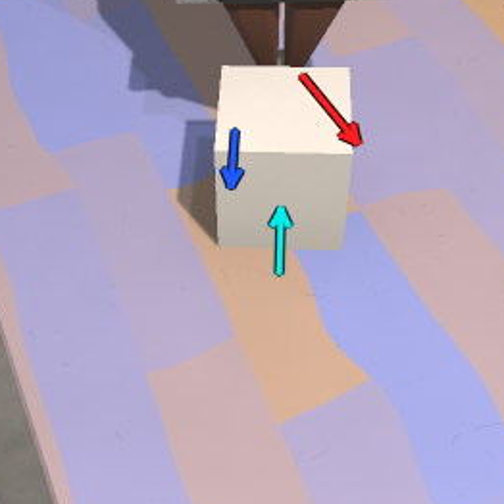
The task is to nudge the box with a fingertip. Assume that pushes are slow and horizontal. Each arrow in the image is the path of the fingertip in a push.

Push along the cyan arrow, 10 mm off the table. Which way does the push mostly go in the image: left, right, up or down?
up

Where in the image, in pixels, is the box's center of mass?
(282, 158)

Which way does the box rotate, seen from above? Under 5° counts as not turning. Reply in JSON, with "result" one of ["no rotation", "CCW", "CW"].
{"result": "no rotation"}
